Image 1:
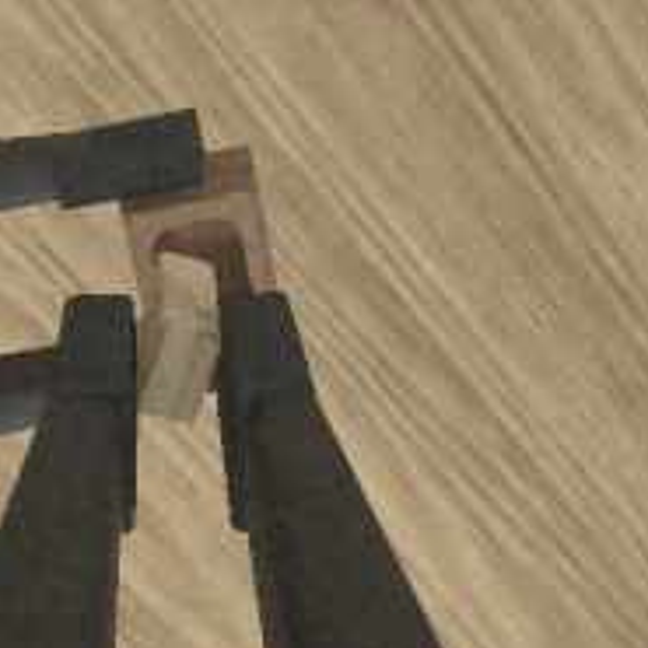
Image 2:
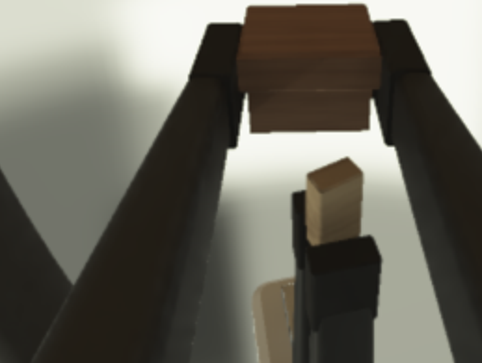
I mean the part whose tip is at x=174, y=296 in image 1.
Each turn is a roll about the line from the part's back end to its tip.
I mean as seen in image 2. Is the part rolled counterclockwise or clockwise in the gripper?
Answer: Counterclockwise
